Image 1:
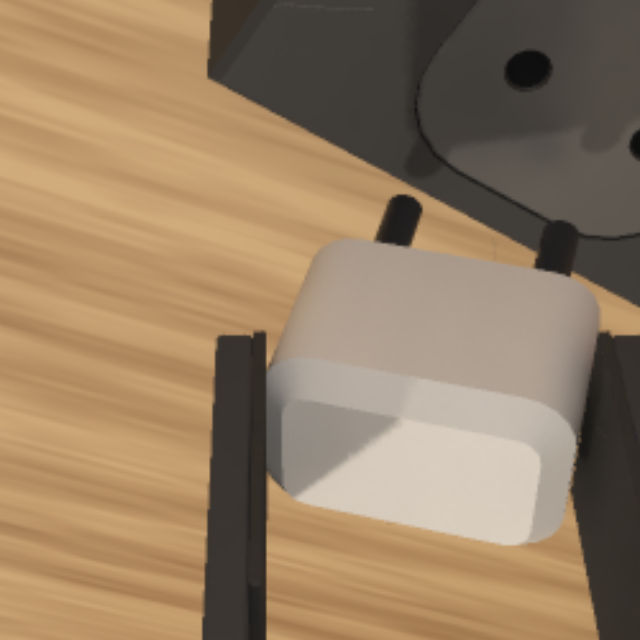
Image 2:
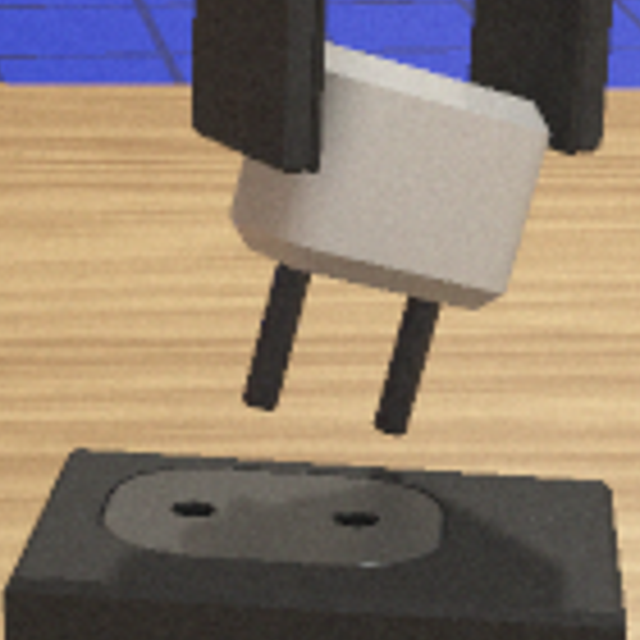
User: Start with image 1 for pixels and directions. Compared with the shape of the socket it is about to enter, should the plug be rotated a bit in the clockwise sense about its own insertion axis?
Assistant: Yes
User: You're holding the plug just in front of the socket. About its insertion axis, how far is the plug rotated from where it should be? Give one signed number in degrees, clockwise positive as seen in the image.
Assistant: -32°
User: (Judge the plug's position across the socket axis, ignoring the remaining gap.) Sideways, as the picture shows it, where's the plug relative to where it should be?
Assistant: Too far left
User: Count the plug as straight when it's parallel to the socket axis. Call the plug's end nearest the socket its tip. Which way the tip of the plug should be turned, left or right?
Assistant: It should be turned to the left.
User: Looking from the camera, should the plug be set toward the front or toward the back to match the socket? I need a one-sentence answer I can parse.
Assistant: It should be set toward the front.
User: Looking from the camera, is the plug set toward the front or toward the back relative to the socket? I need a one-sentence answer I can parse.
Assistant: It is set toward the back.
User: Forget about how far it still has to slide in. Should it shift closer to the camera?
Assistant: Yes
